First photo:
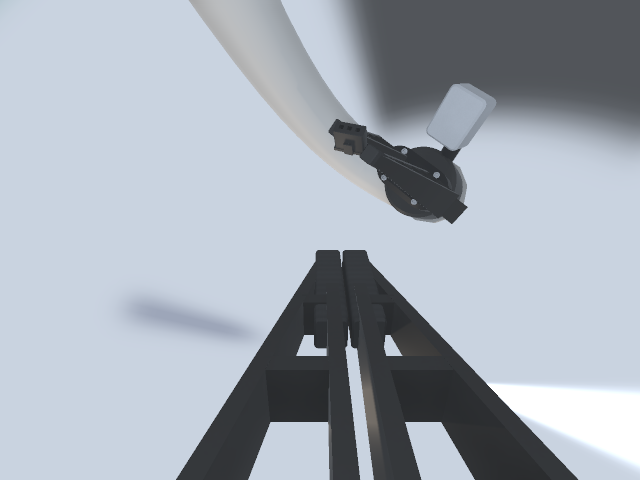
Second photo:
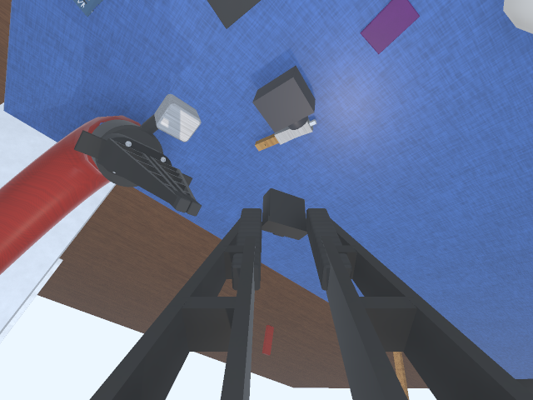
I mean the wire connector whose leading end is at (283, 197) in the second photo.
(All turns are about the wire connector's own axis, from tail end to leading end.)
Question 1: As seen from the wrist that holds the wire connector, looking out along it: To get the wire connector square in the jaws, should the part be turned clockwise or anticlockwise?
anticlockwise
